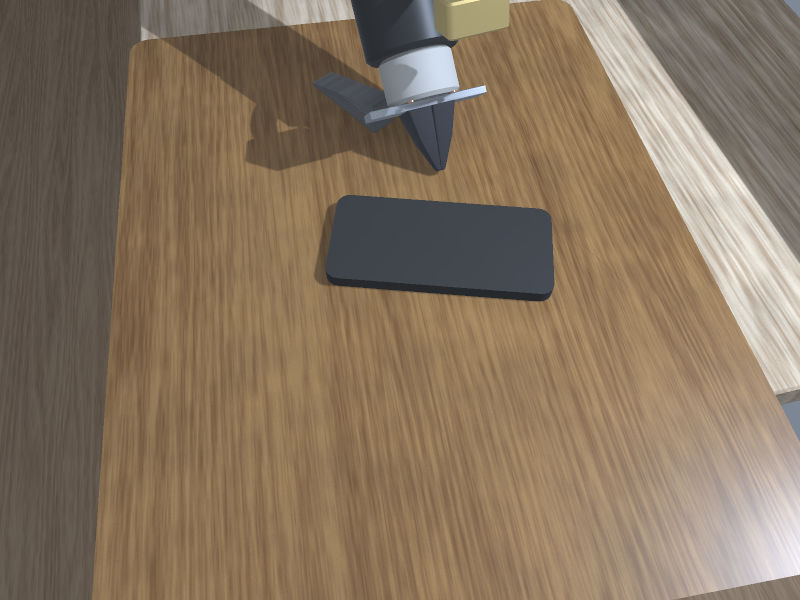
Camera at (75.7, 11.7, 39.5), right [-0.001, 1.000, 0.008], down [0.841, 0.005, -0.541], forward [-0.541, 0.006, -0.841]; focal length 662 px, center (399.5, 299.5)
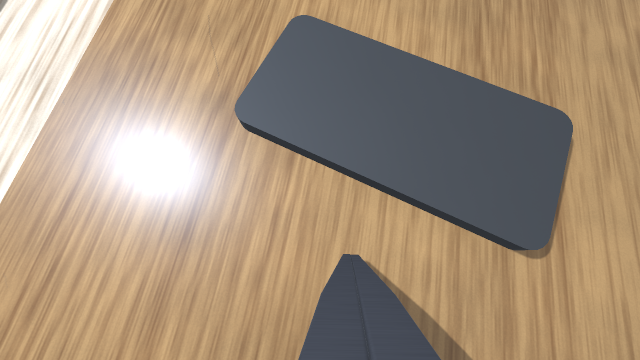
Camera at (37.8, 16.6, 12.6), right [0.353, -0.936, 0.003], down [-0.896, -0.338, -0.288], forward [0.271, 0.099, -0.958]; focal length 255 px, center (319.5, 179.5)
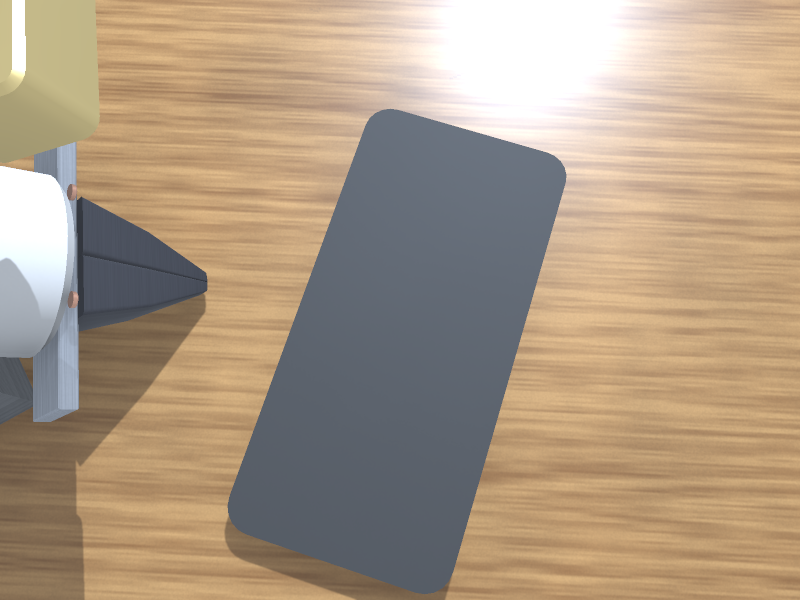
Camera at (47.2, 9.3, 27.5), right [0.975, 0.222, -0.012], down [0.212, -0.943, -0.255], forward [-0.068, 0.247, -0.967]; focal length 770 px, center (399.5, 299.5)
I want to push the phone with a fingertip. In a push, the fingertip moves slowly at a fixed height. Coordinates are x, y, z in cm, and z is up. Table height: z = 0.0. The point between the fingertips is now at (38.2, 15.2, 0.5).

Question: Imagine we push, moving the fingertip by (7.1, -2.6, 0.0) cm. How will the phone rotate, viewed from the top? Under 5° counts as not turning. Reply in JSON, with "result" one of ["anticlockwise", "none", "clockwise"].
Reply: {"result": "anticlockwise"}
